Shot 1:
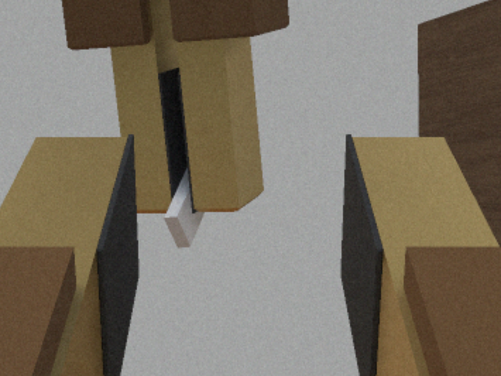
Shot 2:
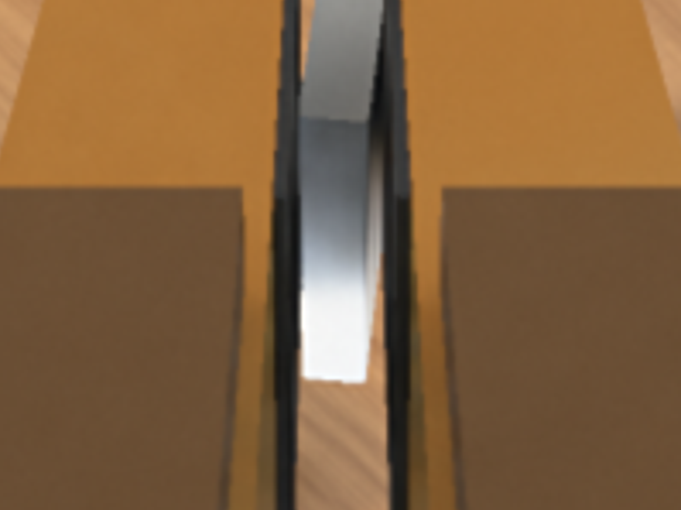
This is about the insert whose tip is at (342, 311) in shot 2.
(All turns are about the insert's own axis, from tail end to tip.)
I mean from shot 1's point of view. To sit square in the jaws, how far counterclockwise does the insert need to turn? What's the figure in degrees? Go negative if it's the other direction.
-6.2
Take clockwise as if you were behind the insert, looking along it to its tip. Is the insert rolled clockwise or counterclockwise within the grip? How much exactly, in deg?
6.2 degrees clockwise
